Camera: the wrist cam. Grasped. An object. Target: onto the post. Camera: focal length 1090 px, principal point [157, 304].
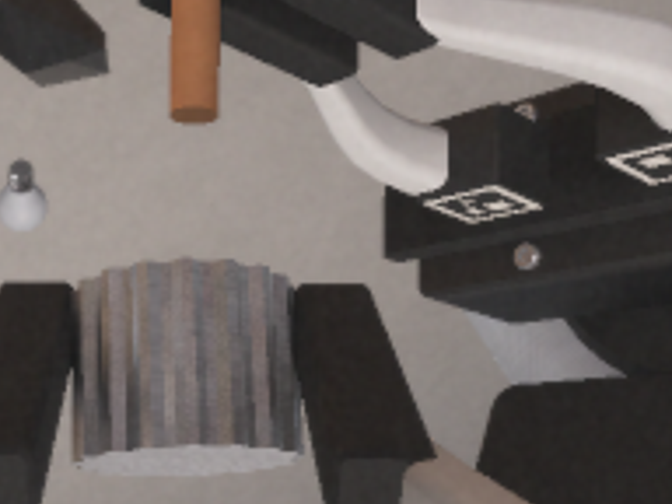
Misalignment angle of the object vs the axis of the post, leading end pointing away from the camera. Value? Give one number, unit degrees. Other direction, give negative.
+5
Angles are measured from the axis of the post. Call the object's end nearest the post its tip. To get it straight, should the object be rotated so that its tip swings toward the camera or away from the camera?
Toward the camera
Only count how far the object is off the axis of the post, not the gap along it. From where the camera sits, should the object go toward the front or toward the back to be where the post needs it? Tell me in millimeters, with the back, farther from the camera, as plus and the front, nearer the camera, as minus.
+7.9 mm
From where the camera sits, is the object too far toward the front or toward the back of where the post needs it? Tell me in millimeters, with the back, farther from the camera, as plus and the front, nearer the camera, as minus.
-7.9 mm
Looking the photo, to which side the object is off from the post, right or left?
Left
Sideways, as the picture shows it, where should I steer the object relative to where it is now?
Further right
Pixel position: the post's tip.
[193, 115]
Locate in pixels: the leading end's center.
[181, 292]
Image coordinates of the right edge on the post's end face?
[218, 116]
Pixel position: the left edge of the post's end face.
[168, 115]
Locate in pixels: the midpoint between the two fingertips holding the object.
[183, 317]
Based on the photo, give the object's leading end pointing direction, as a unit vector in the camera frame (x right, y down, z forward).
[-0.03, -0.96, 0.27]
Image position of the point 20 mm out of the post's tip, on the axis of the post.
[191, 283]
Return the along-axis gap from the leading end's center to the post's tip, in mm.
22.7
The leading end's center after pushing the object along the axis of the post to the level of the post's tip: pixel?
[185, 89]
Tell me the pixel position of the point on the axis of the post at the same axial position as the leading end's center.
[190, 306]
